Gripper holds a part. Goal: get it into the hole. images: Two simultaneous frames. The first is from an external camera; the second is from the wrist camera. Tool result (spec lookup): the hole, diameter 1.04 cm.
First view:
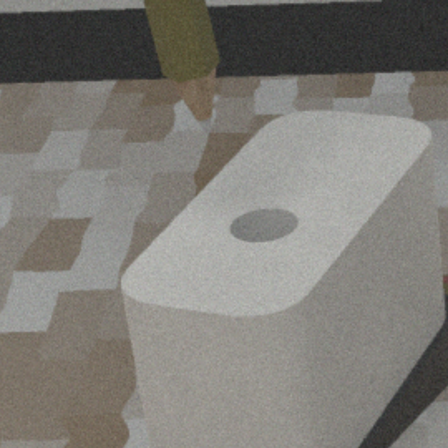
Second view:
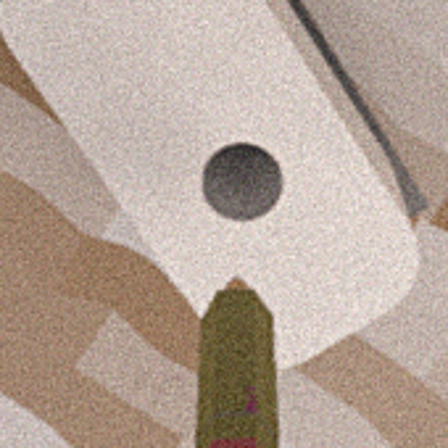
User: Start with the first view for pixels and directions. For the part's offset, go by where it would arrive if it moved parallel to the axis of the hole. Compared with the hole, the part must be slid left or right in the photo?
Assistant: Right
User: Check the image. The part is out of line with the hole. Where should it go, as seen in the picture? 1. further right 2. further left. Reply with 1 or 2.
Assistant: 1
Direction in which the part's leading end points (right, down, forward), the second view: [0.00, -0.46, 0.89]
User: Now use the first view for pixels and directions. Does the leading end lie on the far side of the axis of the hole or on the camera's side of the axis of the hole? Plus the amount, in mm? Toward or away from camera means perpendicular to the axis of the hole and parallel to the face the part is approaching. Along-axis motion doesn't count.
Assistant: Camera's side, 3 mm
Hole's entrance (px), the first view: (264, 225)
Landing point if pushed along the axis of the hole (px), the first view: (223, 239)
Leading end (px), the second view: (237, 278)
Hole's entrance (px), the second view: (242, 182)
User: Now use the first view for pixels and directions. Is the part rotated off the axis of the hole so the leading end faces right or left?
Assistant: Right
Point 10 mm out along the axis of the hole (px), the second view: (242, 205)
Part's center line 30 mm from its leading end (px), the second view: (237, 404)
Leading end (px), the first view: (207, 132)
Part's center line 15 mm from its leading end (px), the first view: (184, 38)
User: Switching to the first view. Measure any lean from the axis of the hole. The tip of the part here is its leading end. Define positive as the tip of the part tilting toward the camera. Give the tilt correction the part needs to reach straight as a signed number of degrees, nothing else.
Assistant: 3
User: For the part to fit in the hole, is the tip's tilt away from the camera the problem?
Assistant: Yes
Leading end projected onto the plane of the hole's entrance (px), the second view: (237, 233)
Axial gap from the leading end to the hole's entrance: 18 mm
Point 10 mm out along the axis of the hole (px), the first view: (256, 165)
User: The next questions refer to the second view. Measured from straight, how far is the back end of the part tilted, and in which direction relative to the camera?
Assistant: 6°, away from the camera
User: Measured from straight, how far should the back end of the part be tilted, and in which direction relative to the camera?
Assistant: 6°, toward the camera
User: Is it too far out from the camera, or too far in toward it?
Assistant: Too far out from the camera, 7 mm.
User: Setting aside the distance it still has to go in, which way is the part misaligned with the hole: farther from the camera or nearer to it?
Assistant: Farther
